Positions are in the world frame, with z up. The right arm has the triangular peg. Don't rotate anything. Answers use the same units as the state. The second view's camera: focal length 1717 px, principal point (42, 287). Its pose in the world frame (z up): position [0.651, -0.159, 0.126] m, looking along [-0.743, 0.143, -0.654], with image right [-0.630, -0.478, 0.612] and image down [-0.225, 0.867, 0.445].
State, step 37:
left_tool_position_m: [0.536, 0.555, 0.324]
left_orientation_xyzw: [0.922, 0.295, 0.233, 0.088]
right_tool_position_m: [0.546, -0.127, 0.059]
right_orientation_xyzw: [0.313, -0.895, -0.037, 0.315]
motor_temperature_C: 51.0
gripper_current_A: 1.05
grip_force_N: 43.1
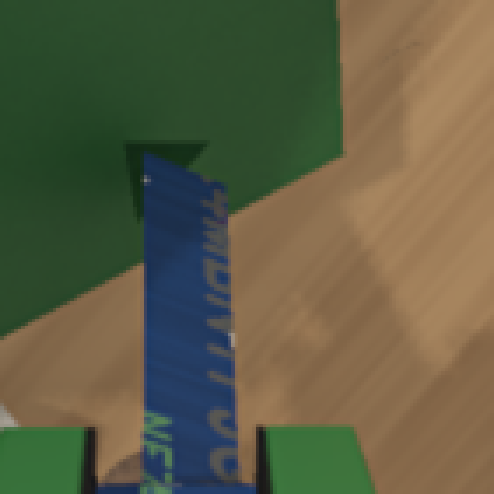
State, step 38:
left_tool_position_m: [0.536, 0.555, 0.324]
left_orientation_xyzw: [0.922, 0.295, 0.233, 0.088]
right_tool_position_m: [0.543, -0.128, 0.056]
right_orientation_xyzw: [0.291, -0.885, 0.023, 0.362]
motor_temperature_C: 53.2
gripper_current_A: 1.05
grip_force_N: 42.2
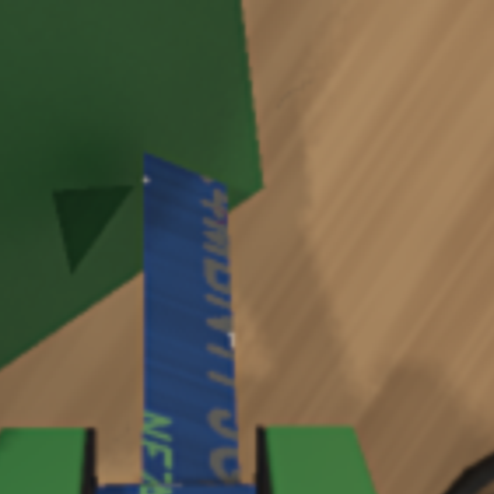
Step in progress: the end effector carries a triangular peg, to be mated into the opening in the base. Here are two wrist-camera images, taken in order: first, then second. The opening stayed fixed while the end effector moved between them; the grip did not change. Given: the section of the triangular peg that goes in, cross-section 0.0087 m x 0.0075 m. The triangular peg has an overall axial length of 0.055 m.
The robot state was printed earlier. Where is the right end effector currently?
[0.543, -0.128, 0.056]
